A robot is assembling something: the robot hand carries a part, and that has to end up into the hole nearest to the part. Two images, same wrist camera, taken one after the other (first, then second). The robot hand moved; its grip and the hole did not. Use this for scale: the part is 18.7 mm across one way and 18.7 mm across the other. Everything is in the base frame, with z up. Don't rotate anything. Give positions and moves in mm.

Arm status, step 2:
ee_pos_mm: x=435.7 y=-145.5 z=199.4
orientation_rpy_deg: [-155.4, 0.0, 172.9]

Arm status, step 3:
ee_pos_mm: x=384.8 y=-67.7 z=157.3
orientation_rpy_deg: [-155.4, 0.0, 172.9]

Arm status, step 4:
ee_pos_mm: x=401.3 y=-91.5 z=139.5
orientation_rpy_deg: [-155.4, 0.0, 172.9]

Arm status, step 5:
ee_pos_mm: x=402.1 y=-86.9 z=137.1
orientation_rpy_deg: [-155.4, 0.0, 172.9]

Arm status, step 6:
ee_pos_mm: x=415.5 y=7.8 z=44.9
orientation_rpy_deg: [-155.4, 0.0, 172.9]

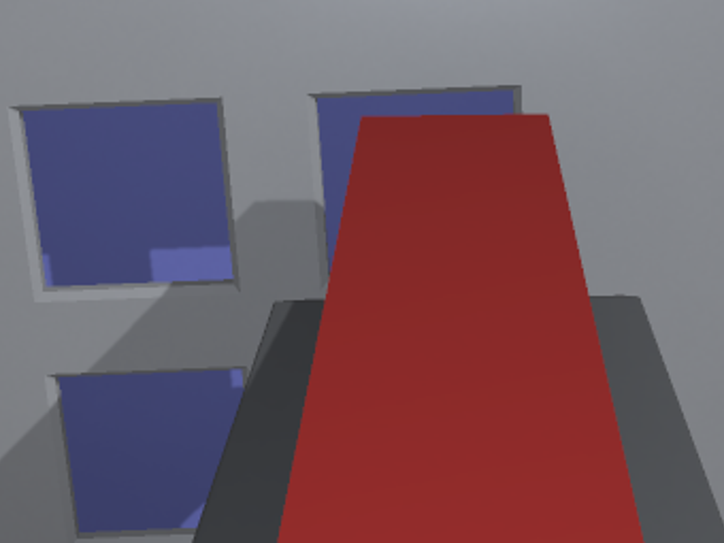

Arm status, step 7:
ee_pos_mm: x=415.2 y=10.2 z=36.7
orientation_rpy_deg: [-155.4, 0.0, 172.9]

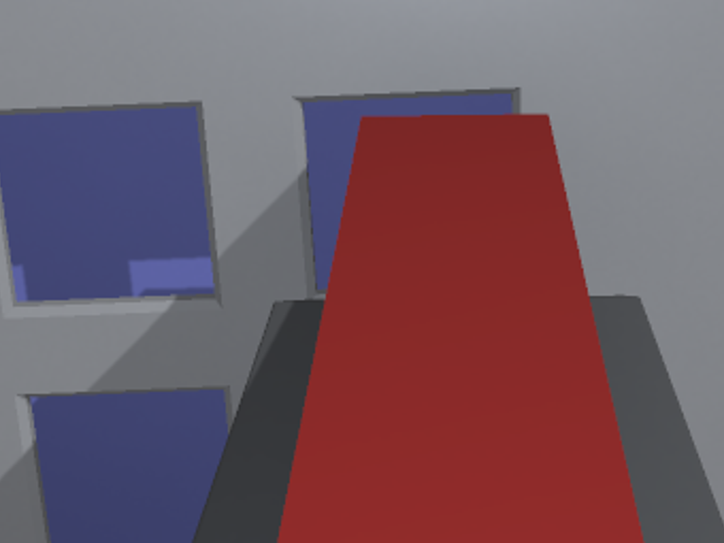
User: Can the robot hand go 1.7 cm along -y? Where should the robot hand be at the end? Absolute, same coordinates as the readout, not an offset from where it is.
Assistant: x=415.2 y=-6.8 z=36.7
